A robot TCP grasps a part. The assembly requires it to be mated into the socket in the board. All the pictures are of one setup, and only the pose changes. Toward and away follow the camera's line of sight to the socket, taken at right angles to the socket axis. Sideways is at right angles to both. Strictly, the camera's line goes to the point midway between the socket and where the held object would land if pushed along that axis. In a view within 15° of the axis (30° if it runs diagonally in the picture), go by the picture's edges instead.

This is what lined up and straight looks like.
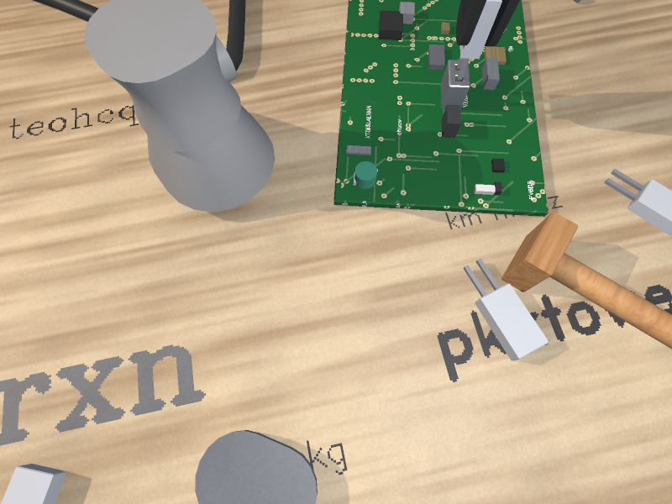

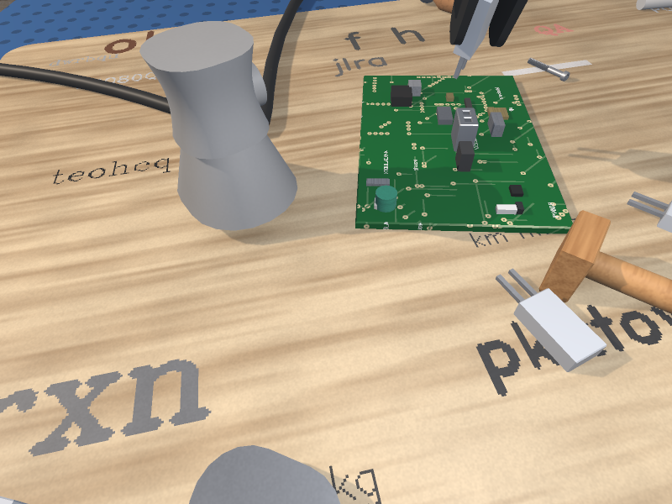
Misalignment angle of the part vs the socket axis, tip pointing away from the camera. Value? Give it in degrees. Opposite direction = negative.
18
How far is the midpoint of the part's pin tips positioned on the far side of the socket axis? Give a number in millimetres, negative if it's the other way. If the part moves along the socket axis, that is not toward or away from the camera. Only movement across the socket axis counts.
-2.8
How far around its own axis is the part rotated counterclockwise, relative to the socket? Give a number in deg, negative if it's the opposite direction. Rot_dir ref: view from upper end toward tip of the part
-29
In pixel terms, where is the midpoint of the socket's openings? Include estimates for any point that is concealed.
[467, 115]
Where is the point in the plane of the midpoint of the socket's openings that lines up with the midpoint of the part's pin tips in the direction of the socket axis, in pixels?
[450, 117]

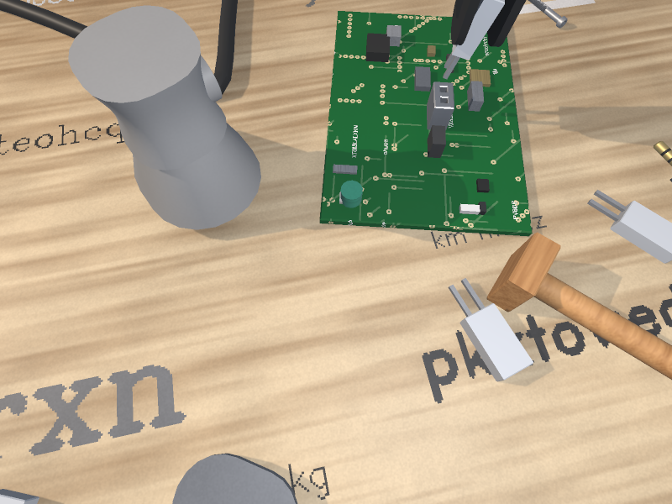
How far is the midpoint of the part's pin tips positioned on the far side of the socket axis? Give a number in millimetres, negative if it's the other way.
5.0
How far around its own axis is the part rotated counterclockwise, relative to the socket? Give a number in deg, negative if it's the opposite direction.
-7
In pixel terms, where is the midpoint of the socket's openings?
[444, 94]
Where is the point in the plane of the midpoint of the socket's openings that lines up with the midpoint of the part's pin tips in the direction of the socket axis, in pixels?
[442, 83]

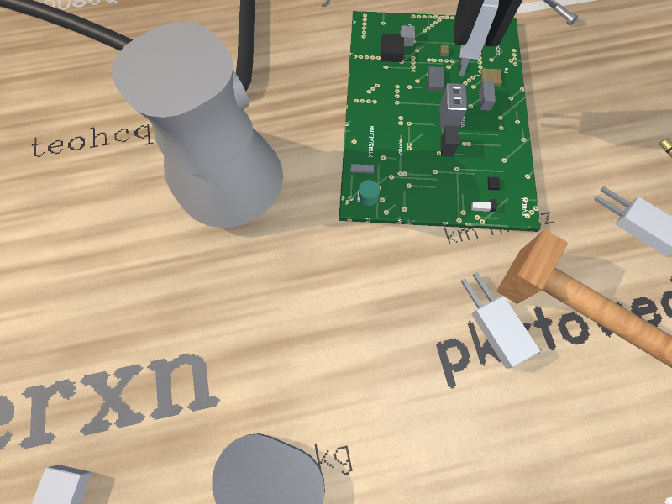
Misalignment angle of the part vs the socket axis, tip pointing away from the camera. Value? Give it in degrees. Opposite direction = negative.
6
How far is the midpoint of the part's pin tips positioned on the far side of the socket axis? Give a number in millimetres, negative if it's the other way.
2.4
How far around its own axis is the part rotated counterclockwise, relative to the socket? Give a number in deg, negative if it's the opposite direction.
-8
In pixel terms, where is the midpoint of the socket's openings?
[457, 95]
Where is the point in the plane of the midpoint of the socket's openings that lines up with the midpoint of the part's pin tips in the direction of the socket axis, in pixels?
[454, 89]

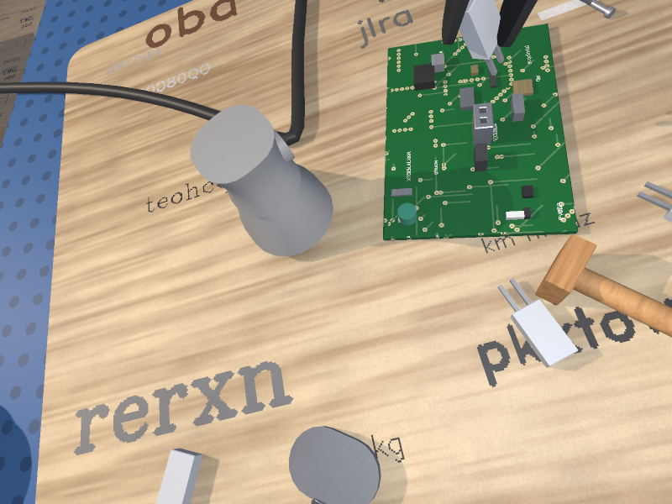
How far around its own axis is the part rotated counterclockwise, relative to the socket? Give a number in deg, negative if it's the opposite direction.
-31
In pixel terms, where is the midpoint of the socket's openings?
[483, 115]
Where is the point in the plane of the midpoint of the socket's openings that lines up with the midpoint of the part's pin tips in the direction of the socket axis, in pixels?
[491, 114]

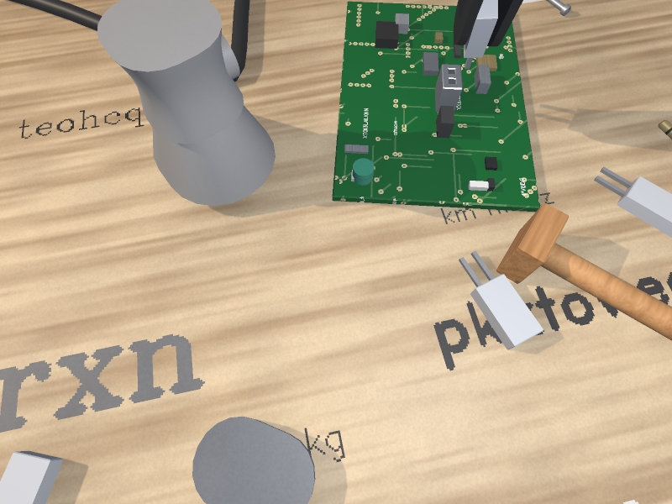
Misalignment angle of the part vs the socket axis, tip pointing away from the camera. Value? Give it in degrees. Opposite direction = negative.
21
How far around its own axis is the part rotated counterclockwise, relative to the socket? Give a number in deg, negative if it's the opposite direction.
0
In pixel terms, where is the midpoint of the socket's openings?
[452, 75]
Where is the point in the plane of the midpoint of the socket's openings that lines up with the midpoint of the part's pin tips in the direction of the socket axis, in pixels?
[461, 76]

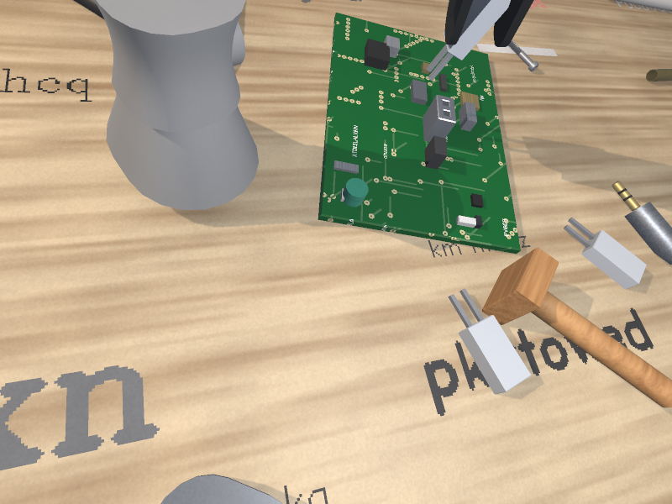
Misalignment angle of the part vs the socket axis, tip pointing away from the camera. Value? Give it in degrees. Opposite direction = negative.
-13
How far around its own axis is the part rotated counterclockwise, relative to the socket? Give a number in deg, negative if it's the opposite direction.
0
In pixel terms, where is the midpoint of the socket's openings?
[446, 107]
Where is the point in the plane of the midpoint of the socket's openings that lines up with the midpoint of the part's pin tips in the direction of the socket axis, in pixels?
[418, 93]

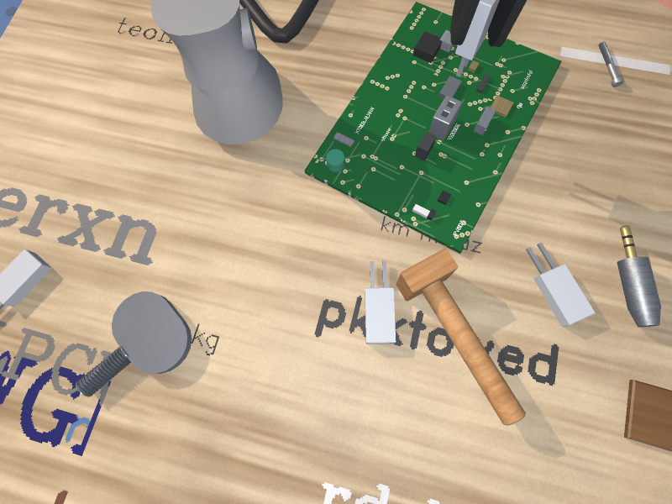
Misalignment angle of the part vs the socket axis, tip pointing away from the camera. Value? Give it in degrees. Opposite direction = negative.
0
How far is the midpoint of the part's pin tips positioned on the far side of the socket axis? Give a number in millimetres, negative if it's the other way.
0.4
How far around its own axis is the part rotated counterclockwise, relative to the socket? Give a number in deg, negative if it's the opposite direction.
0
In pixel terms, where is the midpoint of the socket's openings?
[448, 109]
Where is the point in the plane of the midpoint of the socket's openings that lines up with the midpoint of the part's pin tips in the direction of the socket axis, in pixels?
[448, 108]
